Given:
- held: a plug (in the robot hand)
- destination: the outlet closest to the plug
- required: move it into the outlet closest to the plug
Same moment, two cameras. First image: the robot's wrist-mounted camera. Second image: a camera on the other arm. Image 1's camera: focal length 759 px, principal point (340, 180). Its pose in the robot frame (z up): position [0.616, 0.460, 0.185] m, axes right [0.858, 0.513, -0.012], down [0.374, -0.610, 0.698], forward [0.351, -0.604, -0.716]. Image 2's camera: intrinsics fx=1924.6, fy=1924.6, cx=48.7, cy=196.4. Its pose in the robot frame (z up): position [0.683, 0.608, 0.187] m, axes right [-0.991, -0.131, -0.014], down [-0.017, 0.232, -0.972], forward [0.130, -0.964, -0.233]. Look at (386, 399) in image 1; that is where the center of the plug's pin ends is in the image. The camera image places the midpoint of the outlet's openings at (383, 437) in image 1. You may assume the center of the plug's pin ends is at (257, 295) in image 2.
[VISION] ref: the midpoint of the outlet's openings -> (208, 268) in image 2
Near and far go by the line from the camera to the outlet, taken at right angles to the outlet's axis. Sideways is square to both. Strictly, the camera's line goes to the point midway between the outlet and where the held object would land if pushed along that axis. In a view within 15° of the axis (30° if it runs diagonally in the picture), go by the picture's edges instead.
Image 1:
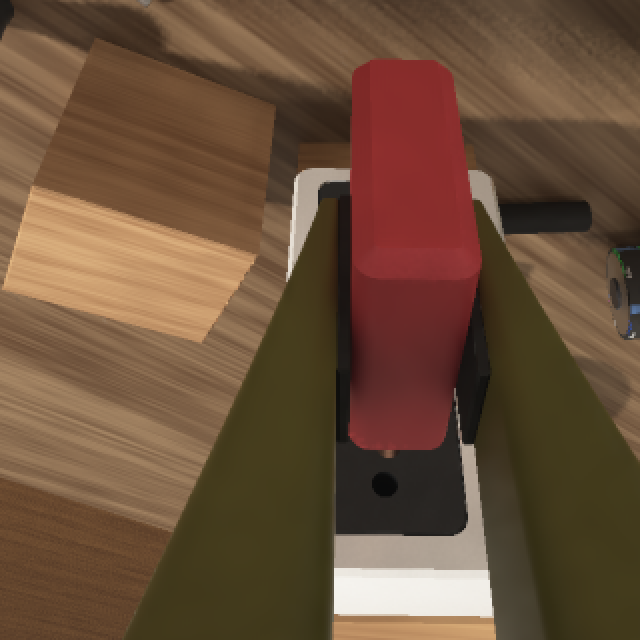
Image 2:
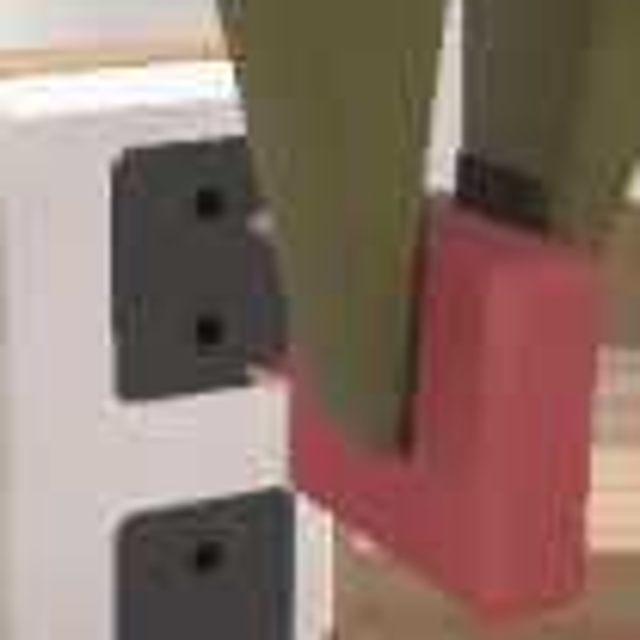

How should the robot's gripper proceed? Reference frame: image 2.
It's lined up and straight, so guide it straight in.
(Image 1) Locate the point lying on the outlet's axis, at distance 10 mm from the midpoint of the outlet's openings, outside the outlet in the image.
(385, 411)
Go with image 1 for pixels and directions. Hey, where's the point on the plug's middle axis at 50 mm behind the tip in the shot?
(403, 215)
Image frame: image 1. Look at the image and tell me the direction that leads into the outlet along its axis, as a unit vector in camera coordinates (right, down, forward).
[0.00, 0.72, 0.70]
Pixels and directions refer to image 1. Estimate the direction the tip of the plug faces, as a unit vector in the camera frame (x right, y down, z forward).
[0.00, 0.72, 0.70]
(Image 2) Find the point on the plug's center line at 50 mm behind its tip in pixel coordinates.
(475, 408)
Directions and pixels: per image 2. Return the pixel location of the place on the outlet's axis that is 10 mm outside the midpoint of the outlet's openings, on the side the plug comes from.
(242, 285)
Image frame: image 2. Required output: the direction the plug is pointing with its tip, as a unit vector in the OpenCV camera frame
[-0.39, -0.21, 0.90]
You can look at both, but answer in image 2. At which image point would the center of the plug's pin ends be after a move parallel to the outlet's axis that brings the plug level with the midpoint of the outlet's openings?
(208, 270)
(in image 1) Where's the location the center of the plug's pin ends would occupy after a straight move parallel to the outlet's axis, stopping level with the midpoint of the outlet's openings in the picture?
(383, 435)
